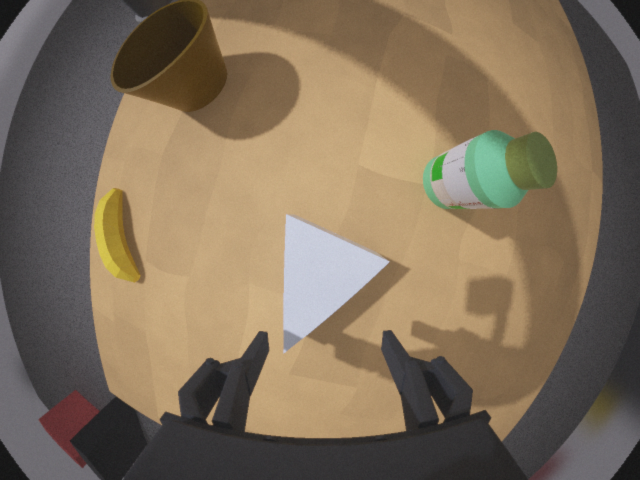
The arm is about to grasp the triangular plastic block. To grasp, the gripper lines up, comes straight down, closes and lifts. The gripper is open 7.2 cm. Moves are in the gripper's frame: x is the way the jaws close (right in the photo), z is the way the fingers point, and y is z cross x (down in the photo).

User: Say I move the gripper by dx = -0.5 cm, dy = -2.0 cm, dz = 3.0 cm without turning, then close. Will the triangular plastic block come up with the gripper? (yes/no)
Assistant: yes

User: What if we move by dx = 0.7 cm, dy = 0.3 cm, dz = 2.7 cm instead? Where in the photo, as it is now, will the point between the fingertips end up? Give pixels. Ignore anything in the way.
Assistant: [335, 327]

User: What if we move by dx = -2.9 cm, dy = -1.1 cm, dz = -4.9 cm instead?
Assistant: [258, 376]

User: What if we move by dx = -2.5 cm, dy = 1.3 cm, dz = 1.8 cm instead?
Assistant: [290, 344]

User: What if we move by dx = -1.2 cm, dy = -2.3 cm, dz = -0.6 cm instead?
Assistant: [303, 314]

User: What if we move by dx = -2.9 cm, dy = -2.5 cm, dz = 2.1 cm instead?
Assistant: [282, 294]

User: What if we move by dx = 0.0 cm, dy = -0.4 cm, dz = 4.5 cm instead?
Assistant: [325, 309]

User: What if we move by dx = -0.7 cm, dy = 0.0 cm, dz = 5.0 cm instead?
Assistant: [316, 311]

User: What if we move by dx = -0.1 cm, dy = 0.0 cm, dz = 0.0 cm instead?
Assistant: [323, 342]
